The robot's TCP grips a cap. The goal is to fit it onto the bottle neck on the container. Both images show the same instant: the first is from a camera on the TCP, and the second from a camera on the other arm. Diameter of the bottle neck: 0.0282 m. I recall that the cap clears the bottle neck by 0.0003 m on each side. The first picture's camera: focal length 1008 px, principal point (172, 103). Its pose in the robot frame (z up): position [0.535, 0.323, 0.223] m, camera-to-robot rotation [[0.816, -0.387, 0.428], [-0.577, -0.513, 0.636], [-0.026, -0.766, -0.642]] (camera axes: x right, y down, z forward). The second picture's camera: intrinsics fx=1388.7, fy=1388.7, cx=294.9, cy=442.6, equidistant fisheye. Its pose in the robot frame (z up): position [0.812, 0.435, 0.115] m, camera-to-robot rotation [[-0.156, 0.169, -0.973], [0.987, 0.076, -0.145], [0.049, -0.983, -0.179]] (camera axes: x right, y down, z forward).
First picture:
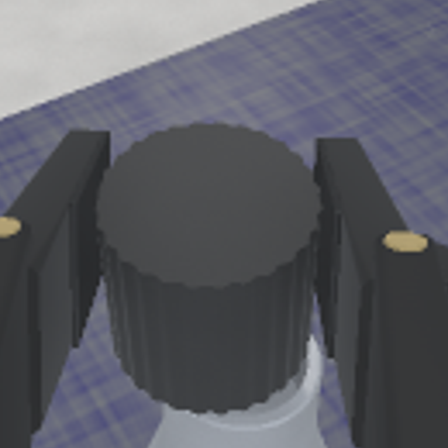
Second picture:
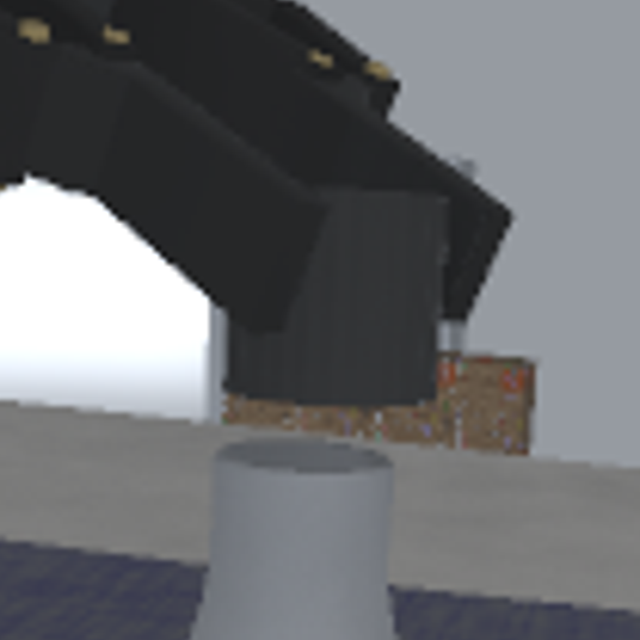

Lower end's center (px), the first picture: (210, 326)
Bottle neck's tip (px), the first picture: (241, 357)
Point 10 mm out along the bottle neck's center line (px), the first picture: (242, 322)
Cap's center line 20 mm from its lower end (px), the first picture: (208, 249)
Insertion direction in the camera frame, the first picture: [0.03, 0.77, 0.64]
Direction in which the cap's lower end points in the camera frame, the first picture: [0.04, 0.75, 0.66]
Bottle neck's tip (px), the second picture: (304, 455)
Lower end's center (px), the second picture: (330, 393)
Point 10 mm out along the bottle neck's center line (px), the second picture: (307, 391)
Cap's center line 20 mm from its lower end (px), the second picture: (335, 266)
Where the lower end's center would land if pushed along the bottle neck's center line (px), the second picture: (327, 451)
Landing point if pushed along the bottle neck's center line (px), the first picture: (210, 359)

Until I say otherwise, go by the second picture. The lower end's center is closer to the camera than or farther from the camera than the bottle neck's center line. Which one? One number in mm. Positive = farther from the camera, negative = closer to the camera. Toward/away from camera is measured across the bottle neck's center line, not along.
4.1

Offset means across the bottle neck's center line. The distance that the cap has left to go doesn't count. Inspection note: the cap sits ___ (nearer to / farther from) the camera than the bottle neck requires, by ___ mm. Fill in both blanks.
Farther from, 4.1 mm
